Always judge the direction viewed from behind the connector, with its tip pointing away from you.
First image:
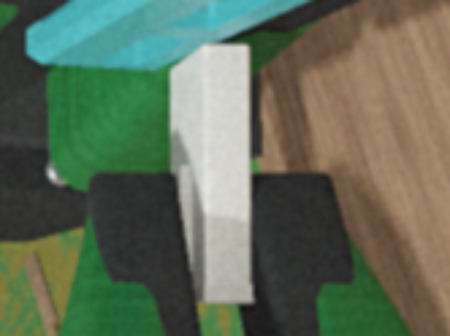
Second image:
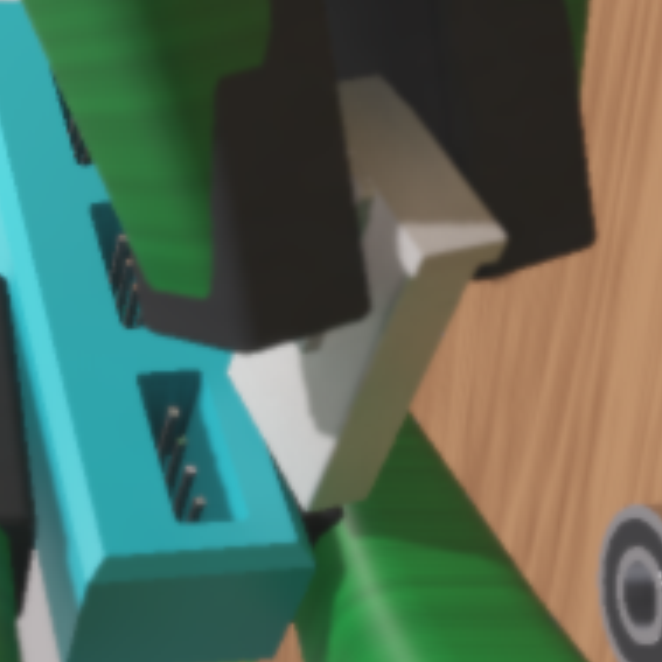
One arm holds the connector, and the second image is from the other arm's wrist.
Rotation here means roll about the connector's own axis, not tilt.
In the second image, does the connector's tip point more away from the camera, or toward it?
away
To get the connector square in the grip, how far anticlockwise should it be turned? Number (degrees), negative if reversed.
+6.2
